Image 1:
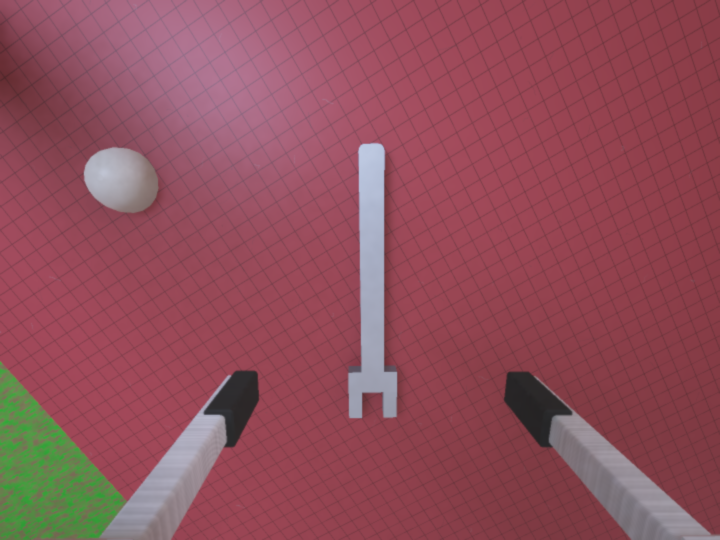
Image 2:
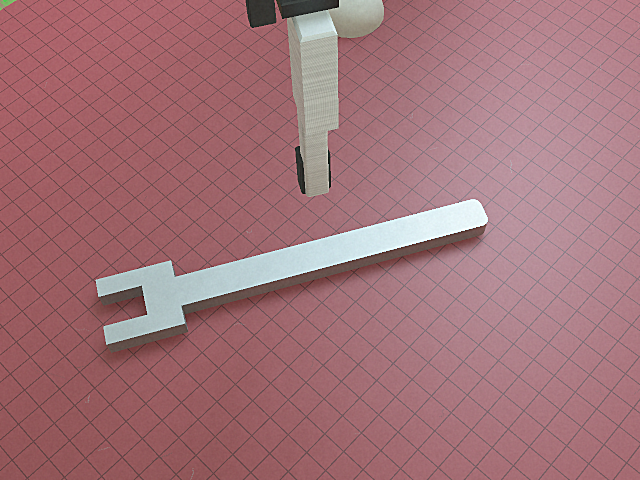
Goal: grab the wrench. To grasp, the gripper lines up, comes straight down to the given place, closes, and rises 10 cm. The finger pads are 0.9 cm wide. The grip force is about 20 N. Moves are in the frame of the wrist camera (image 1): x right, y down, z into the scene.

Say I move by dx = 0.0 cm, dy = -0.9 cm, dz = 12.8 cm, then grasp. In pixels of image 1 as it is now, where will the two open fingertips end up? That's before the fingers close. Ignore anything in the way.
(315, 310) and (425, 311)

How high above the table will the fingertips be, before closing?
2.0 cm

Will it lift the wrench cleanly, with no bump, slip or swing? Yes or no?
No

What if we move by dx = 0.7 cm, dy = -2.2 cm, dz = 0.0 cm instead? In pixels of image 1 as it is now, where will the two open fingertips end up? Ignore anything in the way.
(278, 324) and (524, 326)

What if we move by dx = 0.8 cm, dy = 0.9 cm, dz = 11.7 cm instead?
(323, 336) and (439, 336)

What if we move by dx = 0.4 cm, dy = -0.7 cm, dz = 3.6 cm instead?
(294, 341) and (476, 341)

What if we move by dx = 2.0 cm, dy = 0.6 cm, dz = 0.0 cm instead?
(315, 403) and (560, 403)
